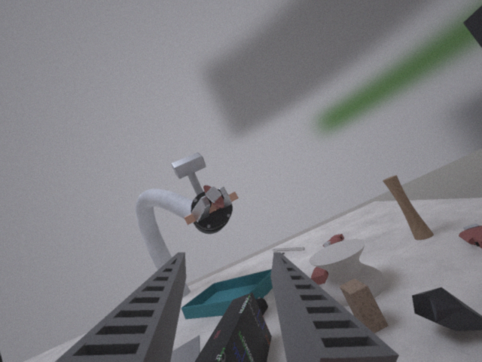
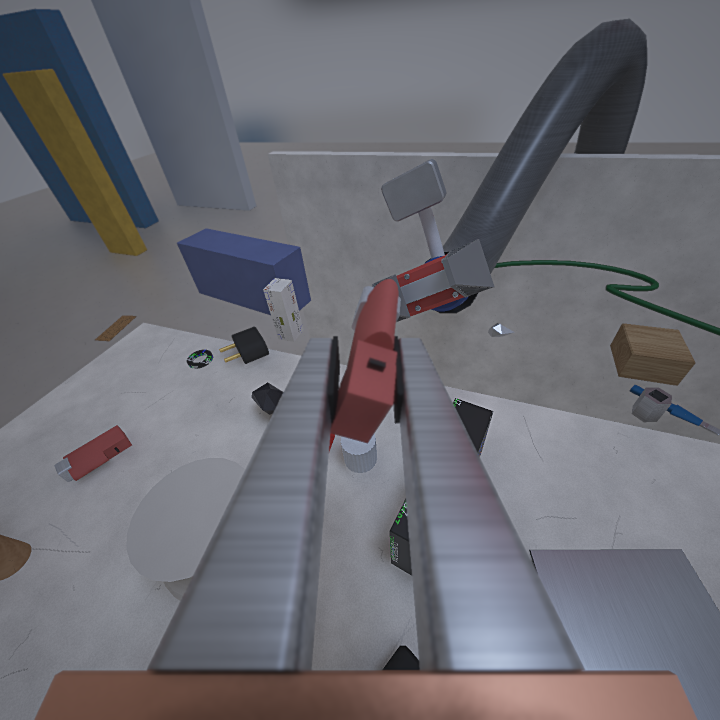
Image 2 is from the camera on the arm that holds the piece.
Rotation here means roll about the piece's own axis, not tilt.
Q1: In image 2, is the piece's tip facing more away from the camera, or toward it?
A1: away
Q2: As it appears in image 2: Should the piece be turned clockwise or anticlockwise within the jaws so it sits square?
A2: anticlockwise
